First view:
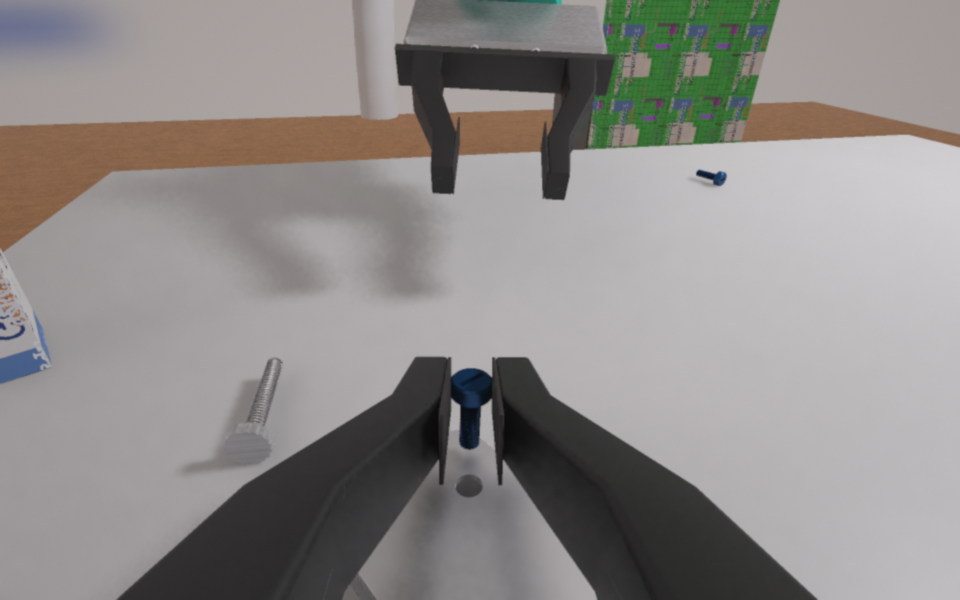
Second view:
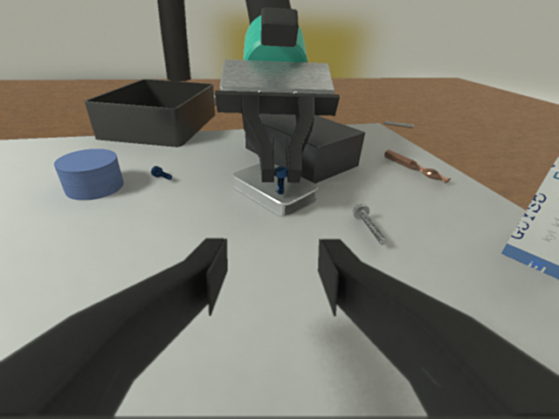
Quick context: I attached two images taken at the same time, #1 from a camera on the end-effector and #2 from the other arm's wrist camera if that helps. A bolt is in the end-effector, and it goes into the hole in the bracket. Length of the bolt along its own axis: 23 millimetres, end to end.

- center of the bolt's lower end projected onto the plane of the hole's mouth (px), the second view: (280, 197)
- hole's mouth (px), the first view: (468, 485)
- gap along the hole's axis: 0.004 m
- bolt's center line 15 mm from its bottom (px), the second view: (281, 177)
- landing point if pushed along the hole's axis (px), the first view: (469, 453)
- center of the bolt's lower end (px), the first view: (469, 442)
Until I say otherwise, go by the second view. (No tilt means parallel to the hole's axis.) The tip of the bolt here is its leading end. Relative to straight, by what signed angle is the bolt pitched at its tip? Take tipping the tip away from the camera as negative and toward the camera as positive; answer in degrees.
-2°
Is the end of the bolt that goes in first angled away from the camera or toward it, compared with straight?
away
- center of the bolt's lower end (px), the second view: (280, 193)
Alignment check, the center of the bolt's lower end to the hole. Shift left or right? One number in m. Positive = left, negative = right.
0.001
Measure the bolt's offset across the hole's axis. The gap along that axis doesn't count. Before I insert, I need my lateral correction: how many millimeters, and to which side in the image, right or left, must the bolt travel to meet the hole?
1 mm, left
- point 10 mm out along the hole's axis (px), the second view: (280, 180)
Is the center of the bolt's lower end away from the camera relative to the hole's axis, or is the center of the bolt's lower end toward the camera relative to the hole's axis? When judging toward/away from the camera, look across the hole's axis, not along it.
toward
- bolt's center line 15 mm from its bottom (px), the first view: (470, 402)
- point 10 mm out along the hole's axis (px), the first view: (469, 460)
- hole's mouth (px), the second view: (279, 190)
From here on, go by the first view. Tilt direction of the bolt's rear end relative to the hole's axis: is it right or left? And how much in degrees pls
2° right
